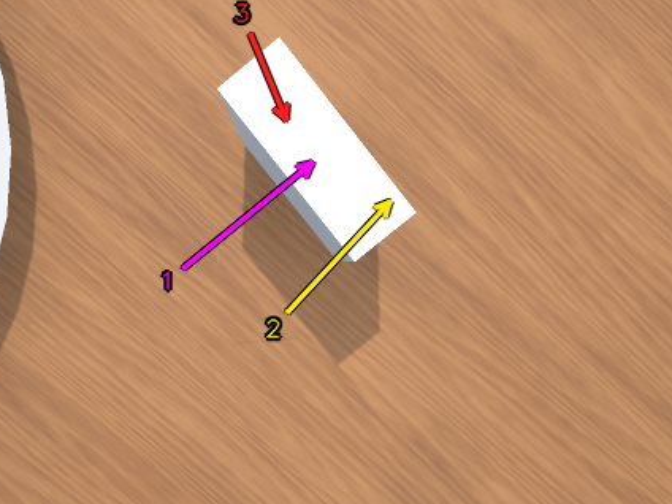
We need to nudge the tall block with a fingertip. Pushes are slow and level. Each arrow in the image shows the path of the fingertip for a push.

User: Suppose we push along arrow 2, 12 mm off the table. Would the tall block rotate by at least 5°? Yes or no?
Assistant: Yes
